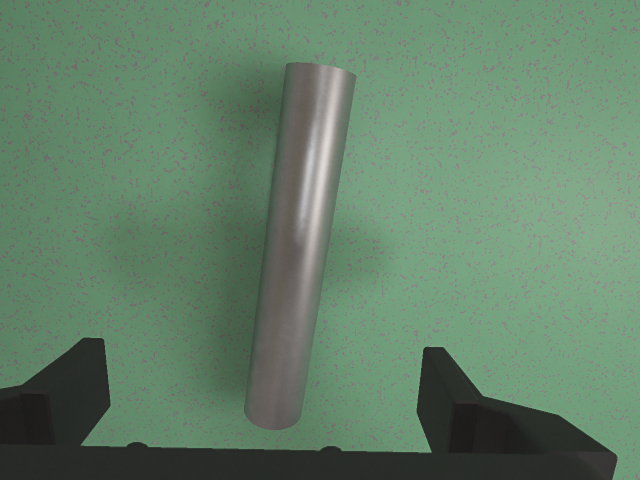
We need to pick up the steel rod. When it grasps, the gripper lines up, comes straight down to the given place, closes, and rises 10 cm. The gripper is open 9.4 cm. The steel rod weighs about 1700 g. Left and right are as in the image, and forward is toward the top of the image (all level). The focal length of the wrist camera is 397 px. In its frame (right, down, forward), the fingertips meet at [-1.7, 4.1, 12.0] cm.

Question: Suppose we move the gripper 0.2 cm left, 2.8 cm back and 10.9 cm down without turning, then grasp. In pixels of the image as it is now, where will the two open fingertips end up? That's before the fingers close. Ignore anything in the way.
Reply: [205, 310] and [365, 315]

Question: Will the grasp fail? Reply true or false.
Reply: true

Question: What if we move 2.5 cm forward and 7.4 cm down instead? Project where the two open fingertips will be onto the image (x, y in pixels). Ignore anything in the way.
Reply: [180, 234] and [381, 241]
